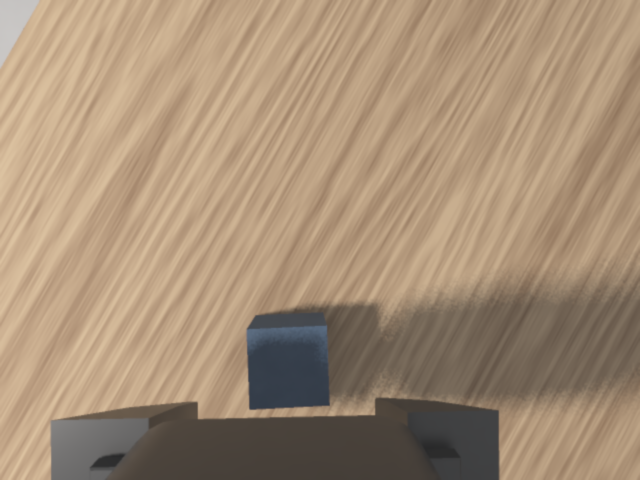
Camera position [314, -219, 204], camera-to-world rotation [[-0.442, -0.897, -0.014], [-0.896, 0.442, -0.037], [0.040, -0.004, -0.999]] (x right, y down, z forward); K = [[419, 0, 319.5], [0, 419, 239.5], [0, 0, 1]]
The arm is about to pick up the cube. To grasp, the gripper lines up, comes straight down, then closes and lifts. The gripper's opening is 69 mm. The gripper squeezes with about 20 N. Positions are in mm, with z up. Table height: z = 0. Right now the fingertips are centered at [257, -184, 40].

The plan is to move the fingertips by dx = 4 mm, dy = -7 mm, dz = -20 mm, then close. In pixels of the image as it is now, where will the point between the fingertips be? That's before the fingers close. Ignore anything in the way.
[299, 378]

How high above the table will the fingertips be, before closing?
21 mm

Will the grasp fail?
No.
